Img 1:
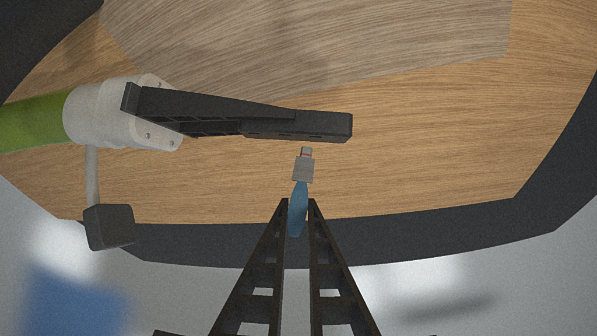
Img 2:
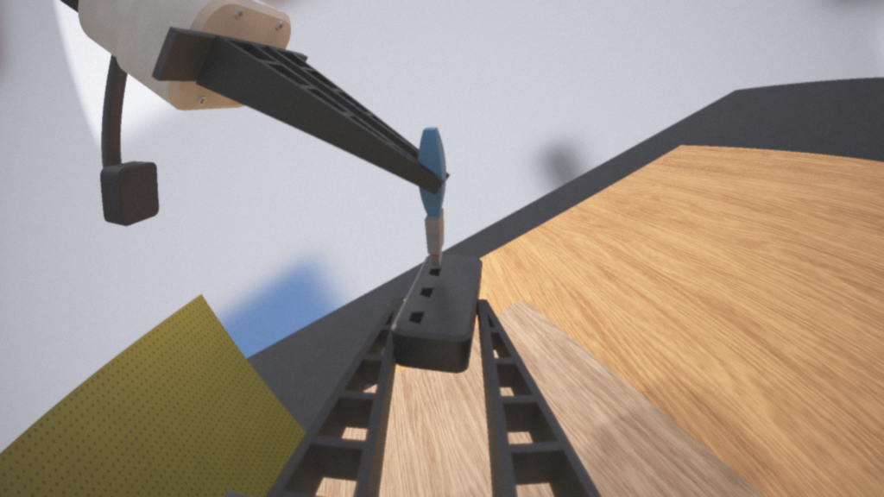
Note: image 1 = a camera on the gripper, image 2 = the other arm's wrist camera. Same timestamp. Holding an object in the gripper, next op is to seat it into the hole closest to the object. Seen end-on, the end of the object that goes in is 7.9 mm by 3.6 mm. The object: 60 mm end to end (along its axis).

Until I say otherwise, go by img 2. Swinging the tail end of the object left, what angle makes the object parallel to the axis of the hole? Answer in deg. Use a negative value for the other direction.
-4.1
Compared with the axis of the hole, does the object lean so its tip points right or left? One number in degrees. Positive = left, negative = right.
-4.1
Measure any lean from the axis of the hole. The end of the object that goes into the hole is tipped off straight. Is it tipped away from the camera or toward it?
away
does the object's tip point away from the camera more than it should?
yes
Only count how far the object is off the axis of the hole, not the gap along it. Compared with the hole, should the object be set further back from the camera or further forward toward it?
Further back
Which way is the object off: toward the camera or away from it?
Toward the camera, 5.4 mm.
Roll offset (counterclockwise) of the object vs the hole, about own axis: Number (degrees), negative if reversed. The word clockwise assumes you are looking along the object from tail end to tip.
0.0
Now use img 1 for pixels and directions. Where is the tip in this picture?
(307, 147)
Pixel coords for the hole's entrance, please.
(315, 136)
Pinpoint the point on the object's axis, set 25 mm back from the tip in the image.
(301, 184)
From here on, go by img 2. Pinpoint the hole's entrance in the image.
(434, 271)
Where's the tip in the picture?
(436, 262)
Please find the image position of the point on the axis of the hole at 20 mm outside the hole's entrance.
(435, 231)
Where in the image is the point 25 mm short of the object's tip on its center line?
(434, 210)
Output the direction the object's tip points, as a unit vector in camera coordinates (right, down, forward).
[0.04, 0.90, 0.44]
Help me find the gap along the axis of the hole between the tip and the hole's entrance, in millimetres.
7.0 mm
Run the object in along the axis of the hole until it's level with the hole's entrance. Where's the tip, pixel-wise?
(436, 276)
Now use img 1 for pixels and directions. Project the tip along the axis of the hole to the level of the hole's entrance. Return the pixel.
(307, 136)
